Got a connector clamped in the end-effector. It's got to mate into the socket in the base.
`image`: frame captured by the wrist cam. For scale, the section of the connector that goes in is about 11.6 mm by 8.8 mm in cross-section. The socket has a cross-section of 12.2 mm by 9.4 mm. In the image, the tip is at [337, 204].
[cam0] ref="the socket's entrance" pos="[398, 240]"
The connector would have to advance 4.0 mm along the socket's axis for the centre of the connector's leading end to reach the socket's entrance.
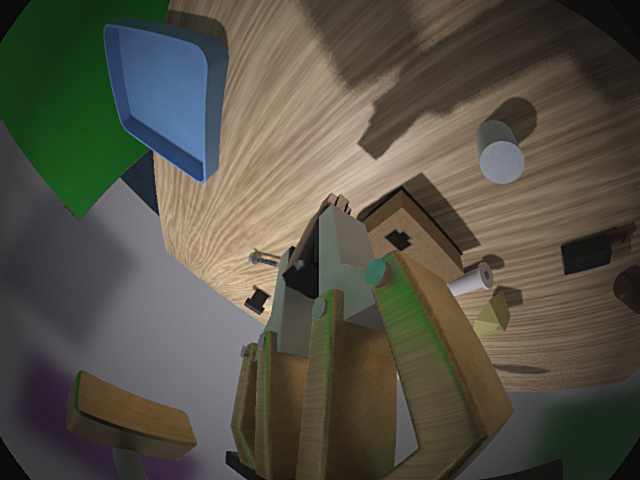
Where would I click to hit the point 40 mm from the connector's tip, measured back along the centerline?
[313, 266]
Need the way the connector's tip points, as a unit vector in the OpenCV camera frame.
[0.24, -0.59, 0.77]
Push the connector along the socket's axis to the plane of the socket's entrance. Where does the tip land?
[339, 200]
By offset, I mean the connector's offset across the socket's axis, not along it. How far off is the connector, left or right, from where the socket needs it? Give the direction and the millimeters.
31.2 mm left
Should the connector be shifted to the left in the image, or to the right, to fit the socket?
It should be shifted to the right.
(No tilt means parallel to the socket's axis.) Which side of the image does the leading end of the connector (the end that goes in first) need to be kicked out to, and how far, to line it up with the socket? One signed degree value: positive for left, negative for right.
-2°
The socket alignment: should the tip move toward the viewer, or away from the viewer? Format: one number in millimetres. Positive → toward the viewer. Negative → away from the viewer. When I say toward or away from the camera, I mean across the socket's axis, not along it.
-16.6
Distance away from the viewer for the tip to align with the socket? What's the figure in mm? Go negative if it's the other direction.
16.6
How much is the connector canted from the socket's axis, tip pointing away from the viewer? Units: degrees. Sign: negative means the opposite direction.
3
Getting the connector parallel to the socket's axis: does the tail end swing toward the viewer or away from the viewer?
away
